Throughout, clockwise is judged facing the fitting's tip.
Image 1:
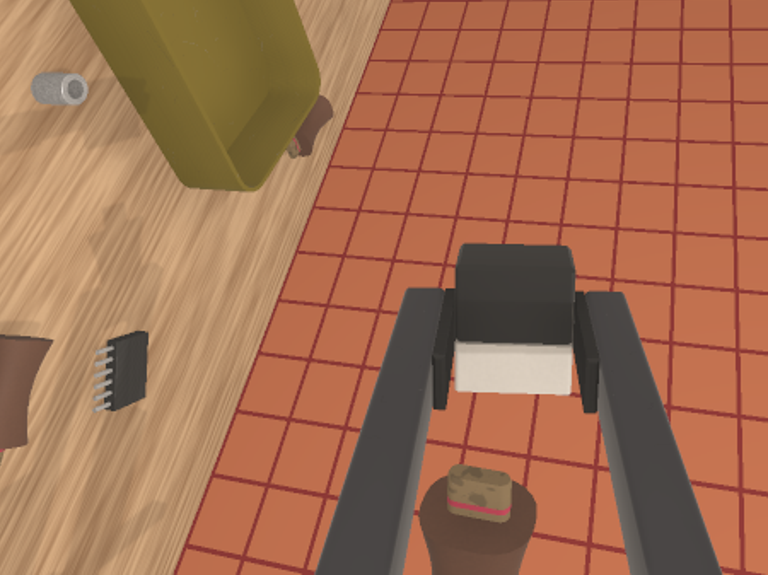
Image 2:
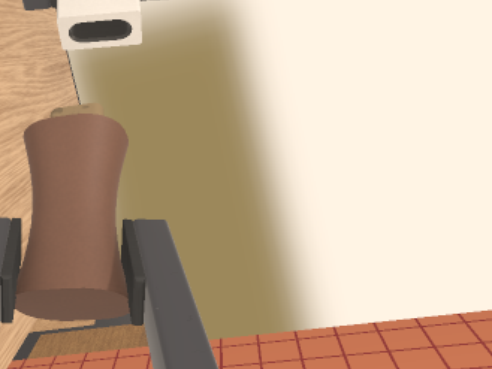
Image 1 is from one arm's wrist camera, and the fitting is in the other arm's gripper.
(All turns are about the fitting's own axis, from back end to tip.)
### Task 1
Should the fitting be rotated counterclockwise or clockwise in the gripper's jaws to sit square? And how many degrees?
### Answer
18 degrees counterclockwise
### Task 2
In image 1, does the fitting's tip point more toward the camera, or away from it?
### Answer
Toward
